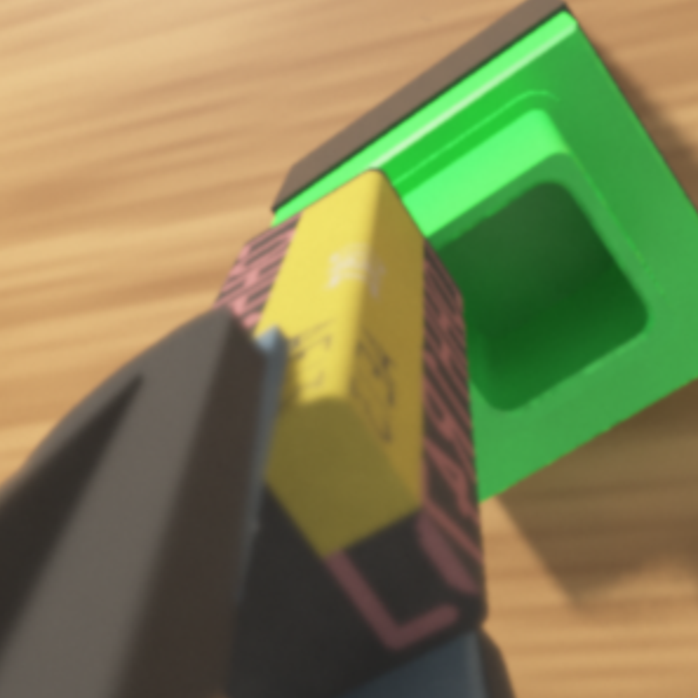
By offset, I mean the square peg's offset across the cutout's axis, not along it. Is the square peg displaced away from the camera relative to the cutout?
No
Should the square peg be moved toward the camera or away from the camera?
away from the camera
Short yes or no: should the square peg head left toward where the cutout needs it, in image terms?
No
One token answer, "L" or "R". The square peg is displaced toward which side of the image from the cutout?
L
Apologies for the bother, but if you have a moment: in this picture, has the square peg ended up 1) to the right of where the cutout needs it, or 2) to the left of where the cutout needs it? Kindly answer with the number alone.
2
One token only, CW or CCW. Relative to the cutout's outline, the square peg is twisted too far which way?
CW
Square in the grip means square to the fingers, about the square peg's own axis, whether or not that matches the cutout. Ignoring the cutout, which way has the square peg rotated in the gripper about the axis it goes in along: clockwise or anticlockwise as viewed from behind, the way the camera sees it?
clockwise
